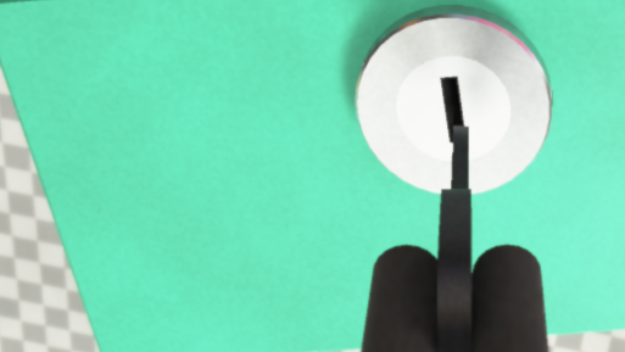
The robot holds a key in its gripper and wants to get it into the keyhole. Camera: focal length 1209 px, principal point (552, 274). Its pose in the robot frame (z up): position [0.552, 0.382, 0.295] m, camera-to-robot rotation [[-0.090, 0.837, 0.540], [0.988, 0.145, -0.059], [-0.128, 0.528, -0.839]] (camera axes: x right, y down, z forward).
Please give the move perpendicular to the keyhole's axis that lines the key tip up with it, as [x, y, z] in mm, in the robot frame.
[0.0, -1.5, 0.2]
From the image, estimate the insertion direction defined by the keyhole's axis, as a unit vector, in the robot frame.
[0.02, -0.13, -0.99]
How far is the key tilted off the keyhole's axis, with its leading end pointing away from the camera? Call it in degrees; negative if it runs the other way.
2
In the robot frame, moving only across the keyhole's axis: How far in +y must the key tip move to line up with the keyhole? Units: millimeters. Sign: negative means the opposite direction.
-1
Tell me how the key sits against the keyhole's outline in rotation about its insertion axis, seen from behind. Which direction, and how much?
Clockwise, 7 degrees
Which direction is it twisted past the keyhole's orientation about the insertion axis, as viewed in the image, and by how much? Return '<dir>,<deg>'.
clockwise,7
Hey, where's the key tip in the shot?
(461, 135)
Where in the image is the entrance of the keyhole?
(453, 110)
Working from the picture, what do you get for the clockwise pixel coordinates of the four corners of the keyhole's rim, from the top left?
(439, 77), (457, 75), (466, 141), (449, 143)
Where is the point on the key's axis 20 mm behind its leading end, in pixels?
(459, 208)
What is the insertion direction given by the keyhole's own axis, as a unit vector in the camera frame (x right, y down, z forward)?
[0.00, -0.52, 0.85]
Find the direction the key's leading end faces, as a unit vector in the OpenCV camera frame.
[-0.05, -0.50, 0.86]
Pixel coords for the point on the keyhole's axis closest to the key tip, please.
(449, 134)
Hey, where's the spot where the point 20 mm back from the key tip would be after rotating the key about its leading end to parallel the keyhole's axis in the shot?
(450, 212)
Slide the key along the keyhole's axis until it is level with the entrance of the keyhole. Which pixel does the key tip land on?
(464, 110)
